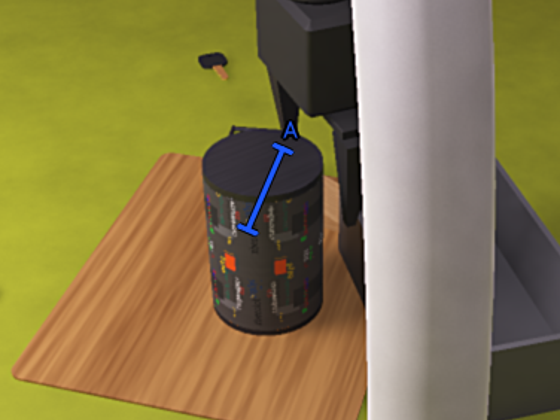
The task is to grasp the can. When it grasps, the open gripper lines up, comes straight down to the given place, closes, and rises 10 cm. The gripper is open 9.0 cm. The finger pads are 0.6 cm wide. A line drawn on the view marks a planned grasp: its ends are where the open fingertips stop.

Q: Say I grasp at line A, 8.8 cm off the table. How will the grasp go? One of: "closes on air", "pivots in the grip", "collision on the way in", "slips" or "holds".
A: holds
